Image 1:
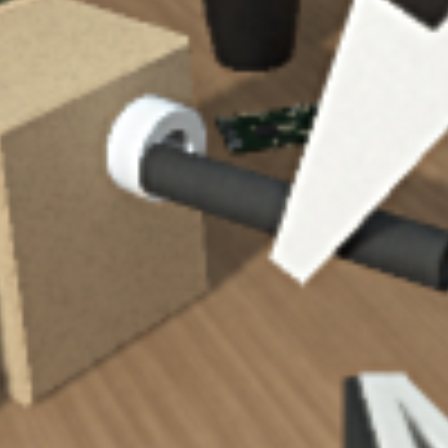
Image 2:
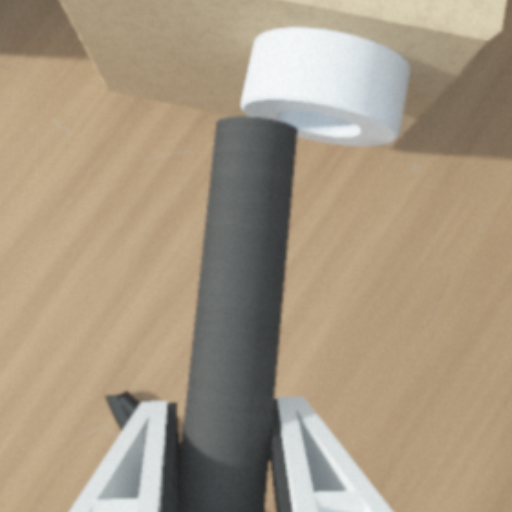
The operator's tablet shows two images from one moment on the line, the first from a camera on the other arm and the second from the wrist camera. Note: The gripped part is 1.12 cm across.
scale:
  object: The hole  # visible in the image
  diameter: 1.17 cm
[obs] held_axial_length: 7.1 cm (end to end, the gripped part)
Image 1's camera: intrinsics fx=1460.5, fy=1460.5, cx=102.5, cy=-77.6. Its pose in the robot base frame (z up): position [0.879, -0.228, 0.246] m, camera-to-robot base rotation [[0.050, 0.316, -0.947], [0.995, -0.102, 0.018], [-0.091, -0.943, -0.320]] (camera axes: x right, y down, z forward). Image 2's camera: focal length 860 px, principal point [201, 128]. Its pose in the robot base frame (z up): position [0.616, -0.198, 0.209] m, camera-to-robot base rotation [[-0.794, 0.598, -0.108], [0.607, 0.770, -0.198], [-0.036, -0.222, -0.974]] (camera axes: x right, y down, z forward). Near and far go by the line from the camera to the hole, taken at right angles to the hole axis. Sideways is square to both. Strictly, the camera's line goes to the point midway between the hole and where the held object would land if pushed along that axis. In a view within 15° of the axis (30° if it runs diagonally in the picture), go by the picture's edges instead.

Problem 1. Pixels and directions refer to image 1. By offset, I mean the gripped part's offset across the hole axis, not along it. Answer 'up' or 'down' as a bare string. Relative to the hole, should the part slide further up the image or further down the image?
up
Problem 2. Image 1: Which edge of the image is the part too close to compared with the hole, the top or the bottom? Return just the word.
bottom
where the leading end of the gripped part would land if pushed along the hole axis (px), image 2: [260, 109]
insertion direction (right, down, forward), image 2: [0.22, -0.95, 0.21]
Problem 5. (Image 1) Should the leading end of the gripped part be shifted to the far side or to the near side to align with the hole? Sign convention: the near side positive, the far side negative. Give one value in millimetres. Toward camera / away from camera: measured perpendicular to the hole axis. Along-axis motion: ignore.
-7.2
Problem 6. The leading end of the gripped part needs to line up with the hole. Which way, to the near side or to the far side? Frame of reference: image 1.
far side
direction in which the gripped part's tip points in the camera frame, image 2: [0.11, -0.97, 0.22]
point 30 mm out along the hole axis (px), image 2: [274, 341]
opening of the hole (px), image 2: [318, 123]
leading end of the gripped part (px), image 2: [256, 127]
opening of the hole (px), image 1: [173, 155]
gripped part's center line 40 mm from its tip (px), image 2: [226, 432]
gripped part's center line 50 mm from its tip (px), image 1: [355, 232]
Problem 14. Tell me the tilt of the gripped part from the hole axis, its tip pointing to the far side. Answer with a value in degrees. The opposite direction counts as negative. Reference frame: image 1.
-5
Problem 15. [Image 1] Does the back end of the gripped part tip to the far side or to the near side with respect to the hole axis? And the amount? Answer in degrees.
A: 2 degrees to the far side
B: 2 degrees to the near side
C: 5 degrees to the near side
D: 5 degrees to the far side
D
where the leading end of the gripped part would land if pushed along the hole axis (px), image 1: [146, 164]
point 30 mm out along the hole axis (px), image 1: [276, 198]
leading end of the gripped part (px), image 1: [154, 168]
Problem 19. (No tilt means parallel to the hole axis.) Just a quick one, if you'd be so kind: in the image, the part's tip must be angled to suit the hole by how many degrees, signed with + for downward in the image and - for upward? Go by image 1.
-4°
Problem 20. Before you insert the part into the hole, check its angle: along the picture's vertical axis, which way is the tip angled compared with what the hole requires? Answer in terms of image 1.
Down
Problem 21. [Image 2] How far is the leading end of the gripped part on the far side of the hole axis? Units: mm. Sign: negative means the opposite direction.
-1.4
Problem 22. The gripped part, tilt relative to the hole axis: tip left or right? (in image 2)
left
